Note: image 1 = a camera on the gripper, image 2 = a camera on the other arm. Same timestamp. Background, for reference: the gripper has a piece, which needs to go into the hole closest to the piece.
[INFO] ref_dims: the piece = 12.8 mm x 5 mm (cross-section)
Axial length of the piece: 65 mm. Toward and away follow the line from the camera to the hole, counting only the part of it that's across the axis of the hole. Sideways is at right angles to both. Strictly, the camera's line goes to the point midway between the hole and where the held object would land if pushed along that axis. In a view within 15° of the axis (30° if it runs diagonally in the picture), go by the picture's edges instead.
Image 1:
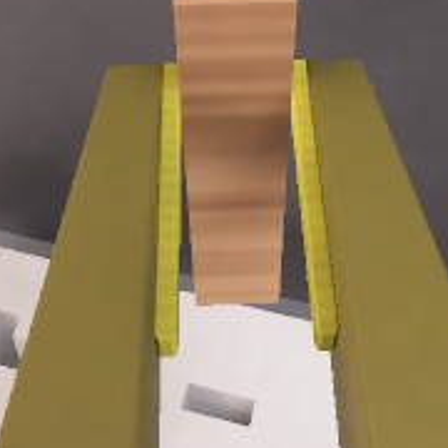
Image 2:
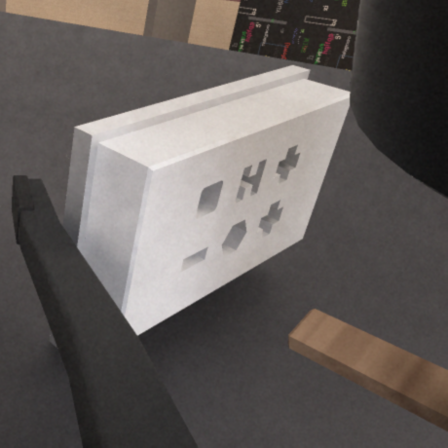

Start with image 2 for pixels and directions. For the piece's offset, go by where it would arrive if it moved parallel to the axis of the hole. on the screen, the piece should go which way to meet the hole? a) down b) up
b
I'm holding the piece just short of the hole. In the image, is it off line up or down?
down
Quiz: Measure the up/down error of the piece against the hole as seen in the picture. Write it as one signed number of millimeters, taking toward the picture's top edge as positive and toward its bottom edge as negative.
-1.4 mm
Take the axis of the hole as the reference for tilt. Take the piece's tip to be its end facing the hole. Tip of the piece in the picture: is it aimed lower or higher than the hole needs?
lower
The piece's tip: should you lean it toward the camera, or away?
toward
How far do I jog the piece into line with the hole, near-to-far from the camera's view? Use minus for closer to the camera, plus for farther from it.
+1.2 mm
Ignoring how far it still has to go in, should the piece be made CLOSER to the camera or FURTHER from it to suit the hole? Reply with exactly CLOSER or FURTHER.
FURTHER
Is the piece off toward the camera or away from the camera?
toward the camera
